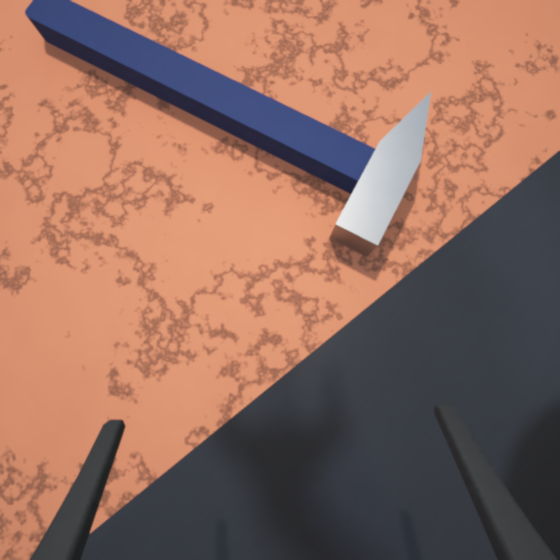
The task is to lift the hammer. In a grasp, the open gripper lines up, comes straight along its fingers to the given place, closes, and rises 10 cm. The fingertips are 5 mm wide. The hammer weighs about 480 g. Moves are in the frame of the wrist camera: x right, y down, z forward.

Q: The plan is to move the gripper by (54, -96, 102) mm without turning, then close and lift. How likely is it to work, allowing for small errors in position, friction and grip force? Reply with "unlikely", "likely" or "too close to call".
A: unlikely

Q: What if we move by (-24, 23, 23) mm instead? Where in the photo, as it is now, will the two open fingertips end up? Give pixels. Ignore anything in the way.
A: (83, 463) and (340, 450)

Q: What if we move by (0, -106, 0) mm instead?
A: (124, 53) and (434, 43)

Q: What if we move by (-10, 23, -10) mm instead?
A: (70, 523) and (411, 506)

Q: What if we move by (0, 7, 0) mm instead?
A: (124, 447) and (434, 432)

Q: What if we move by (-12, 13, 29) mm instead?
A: (124, 428) and (368, 416)

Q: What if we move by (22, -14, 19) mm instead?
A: (213, 359) and (475, 347)

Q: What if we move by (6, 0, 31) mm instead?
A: (175, 390) and (415, 379)

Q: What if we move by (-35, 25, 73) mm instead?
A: (115, 416) and (300, 407)
